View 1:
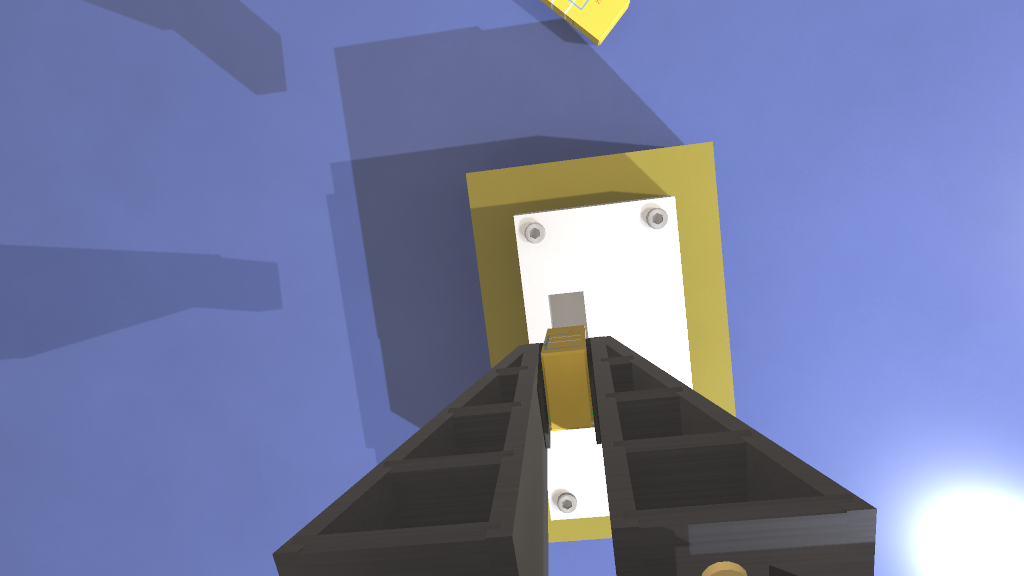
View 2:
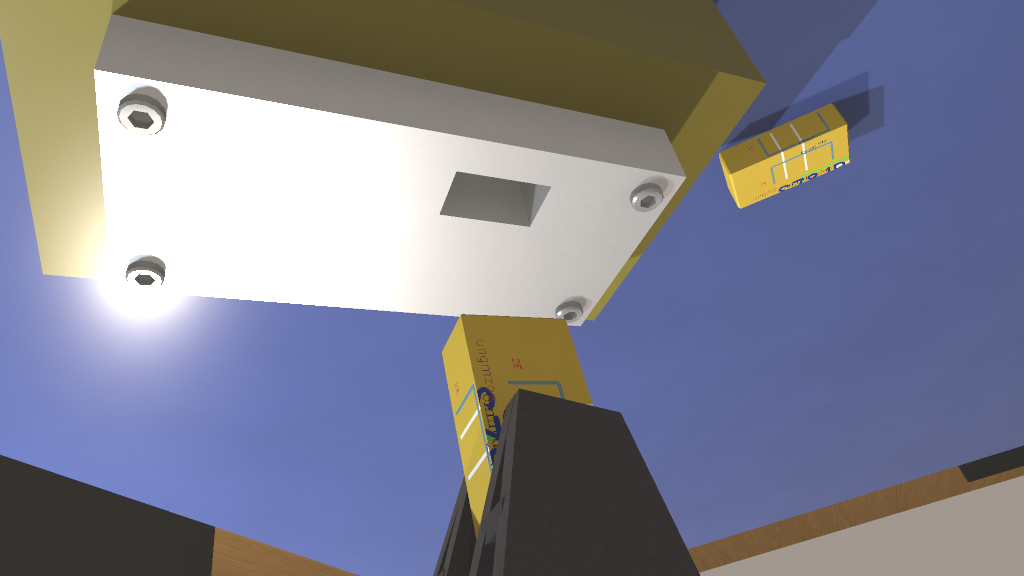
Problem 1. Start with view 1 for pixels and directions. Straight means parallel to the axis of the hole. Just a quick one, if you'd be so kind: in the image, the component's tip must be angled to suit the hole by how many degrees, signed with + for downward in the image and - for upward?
-2°

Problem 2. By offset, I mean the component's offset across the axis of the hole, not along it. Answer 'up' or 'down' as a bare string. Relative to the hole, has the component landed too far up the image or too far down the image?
down
